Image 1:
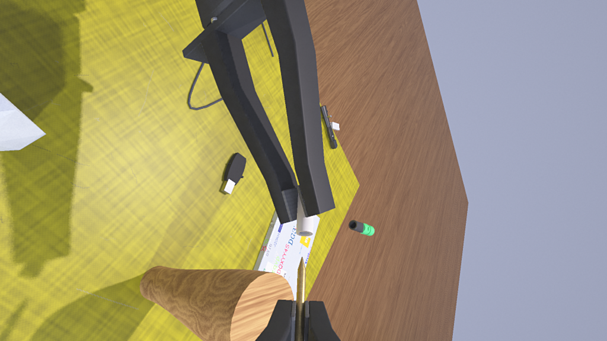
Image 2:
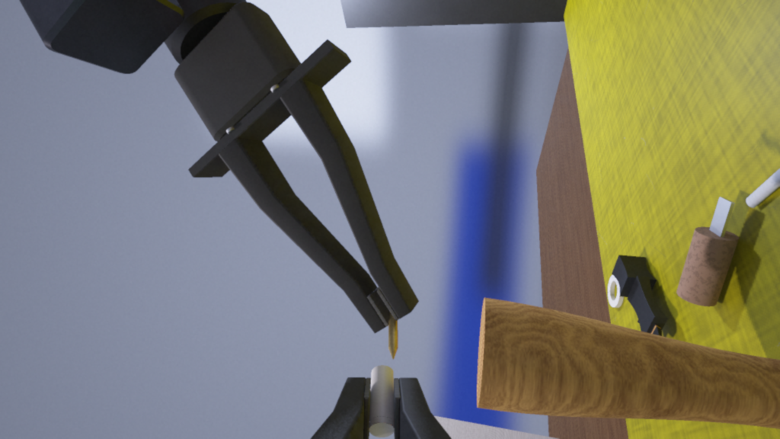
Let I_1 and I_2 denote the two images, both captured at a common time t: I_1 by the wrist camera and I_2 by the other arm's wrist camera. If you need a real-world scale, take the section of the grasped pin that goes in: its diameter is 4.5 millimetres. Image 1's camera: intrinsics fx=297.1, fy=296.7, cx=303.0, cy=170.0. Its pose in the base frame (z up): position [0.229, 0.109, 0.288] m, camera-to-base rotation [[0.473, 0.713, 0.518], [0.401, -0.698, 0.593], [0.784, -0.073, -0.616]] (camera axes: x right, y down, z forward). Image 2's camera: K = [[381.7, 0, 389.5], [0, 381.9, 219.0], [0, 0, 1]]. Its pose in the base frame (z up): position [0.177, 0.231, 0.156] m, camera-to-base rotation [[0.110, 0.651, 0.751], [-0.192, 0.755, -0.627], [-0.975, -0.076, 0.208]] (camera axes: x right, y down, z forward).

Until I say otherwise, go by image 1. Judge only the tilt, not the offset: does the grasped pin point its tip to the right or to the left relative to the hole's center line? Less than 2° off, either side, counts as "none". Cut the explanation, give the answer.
none
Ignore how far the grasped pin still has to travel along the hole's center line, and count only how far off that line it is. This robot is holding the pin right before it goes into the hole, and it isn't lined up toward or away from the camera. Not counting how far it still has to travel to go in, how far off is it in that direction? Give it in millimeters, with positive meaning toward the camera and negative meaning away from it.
-6.5 mm
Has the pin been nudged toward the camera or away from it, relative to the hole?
Away from it
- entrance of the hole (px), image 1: [304, 233]
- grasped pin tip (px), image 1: [302, 256]
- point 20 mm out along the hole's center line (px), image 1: [302, 271]
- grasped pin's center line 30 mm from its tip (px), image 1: [299, 318]
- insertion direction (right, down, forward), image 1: [0.04, -0.86, 0.51]
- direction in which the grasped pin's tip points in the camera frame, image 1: [0.03, -0.87, 0.49]
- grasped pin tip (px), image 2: [393, 358]
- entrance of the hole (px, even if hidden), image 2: [382, 372]
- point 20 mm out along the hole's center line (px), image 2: [383, 335]
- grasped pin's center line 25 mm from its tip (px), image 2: [393, 319]
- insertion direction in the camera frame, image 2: [0.01, 0.50, -0.87]
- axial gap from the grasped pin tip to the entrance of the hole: 10.8 mm
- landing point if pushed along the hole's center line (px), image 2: [393, 379]
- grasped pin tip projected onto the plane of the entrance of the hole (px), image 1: [303, 237]
